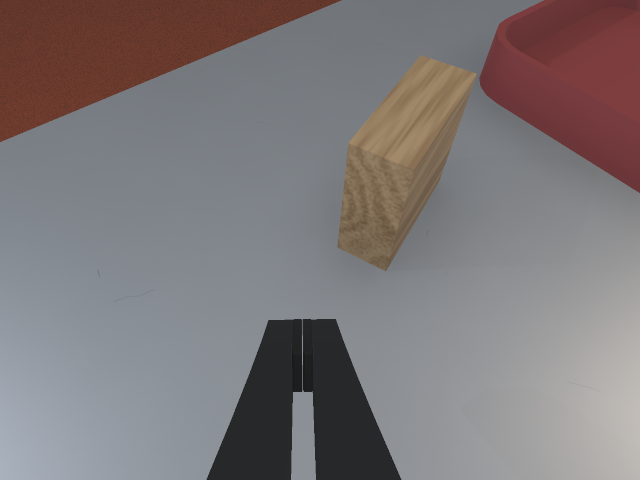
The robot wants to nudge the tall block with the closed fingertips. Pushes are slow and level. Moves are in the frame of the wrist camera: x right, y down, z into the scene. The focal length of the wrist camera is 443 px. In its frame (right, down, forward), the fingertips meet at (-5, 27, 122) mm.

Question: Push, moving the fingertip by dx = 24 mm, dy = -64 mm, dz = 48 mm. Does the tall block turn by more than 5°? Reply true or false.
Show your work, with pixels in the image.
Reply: The push goes from (302, 336) to (369, 142).
In the image, it goes mostly up.
The center of mass is at (402, 166). Projected to the push's height, it's at (413, 121).
The push's line passes left of the center of mass.
Pushing up, left of the center of mass, turns it clockwise.
Answer: true

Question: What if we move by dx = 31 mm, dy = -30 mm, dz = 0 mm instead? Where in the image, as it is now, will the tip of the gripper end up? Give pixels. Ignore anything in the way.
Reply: (414, 227)

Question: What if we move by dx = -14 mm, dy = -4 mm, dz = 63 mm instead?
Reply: (275, 294)

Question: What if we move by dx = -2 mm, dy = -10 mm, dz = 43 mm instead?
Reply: (300, 285)

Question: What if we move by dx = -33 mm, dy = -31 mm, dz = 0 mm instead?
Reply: (183, 224)
